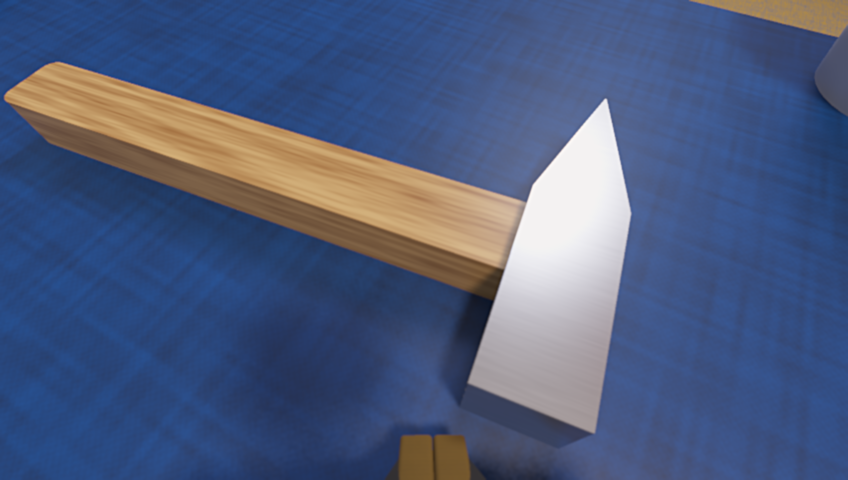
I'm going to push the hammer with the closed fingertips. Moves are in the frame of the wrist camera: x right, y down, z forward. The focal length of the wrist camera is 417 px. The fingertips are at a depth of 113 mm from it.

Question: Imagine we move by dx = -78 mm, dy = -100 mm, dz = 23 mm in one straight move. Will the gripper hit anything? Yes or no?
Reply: No
